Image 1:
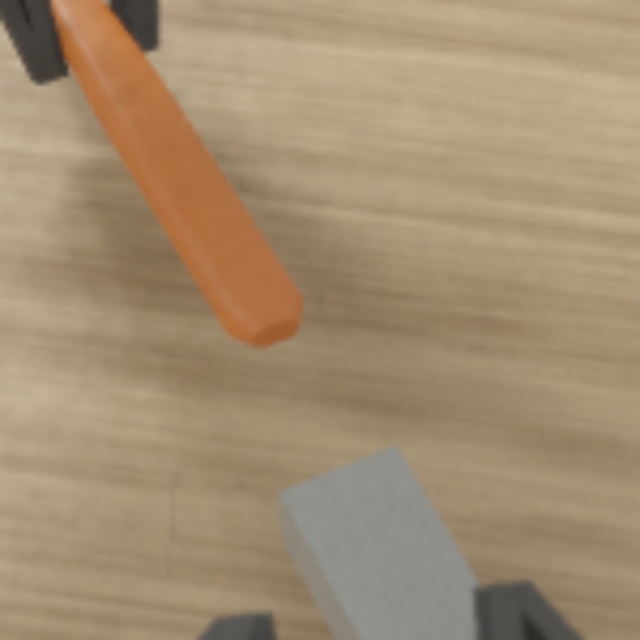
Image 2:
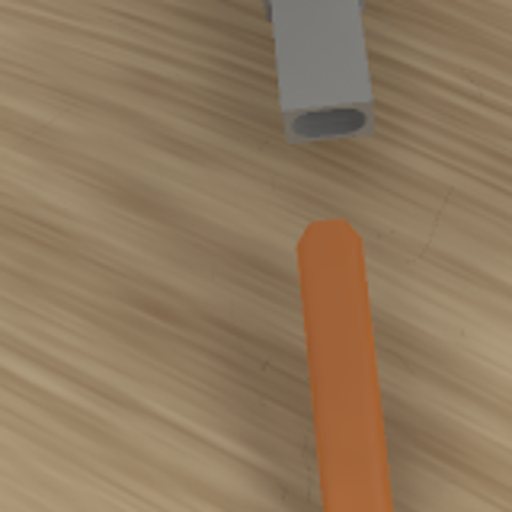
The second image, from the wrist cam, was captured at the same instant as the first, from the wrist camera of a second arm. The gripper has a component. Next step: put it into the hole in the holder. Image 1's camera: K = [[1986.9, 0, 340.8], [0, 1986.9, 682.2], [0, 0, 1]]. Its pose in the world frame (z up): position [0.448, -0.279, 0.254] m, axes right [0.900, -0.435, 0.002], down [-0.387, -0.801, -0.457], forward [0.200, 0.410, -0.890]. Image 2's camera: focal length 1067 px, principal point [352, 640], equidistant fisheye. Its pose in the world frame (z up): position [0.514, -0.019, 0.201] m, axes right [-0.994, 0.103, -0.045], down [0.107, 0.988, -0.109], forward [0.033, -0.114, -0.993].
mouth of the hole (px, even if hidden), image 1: [338, 492]
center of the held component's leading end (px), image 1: [276, 333]
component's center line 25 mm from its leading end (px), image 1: [207, 222]
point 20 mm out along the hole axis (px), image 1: [277, 387]
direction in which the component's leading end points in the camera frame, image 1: [0.43, 0.75, -0.49]
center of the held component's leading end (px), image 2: [327, 224]
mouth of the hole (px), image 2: [329, 123]
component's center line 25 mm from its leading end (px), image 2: [340, 349]
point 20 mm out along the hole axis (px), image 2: [339, 206]
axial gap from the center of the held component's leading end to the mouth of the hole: 25.9 mm
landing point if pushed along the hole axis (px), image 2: [314, 113]
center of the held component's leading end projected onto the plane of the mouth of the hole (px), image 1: [355, 470]

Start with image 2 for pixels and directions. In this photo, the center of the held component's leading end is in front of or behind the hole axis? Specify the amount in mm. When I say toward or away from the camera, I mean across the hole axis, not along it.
4.0 mm in front

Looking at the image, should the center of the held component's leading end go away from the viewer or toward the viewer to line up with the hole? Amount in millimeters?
4.0 mm away

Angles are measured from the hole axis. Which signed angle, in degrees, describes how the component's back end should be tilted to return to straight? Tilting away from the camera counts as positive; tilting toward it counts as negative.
-6°

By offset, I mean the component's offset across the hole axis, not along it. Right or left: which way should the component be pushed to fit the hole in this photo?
It should be pushed to the right.

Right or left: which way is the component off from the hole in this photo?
It's off to the left.
